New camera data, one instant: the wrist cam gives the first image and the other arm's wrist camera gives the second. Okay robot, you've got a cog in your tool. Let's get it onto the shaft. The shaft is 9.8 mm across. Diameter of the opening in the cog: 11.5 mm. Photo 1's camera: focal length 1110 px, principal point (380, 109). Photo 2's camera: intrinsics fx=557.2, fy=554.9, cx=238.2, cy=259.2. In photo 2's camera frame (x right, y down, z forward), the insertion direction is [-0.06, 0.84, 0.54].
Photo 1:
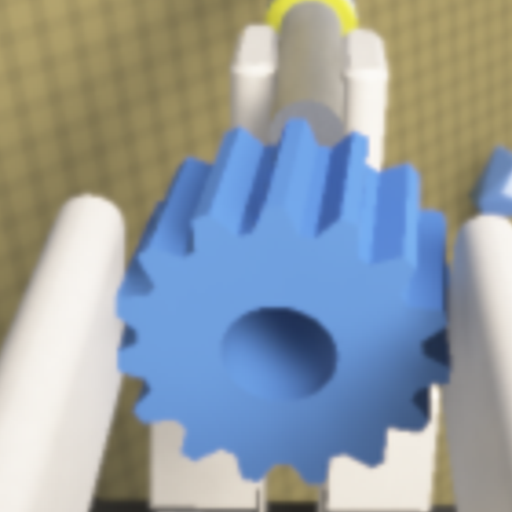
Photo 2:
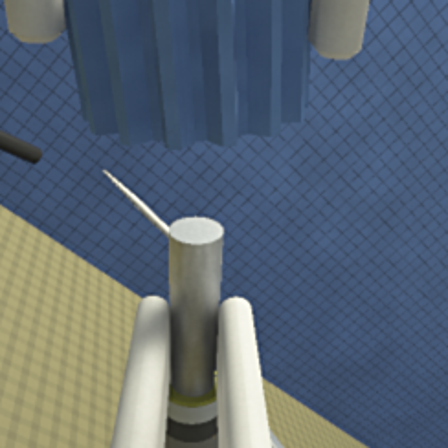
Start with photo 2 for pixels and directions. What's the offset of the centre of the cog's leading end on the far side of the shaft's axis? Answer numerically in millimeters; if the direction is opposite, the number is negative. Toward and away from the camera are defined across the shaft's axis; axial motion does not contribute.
-3

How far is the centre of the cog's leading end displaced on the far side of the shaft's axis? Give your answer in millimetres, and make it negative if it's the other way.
-3

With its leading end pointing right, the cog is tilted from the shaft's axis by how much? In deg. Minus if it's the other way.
5

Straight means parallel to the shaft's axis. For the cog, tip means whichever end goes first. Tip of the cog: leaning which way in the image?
Right
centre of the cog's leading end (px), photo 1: (299, 253)
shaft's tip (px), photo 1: (306, 134)
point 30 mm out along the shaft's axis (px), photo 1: (302, 263)
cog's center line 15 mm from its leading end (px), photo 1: (283, 334)
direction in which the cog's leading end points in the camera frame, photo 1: [0.05, -0.43, 0.90]
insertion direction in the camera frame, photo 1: [-0.04, -0.44, 0.90]
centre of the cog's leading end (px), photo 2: (196, 108)
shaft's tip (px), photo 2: (196, 230)
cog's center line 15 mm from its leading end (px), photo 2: (189, 2)
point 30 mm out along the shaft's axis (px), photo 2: (199, 57)
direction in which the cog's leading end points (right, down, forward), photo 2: [0.03, 0.84, 0.54]
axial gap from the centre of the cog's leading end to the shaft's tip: 23 mm
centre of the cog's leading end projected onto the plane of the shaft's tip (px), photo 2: (194, 239)
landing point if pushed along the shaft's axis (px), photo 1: (303, 155)
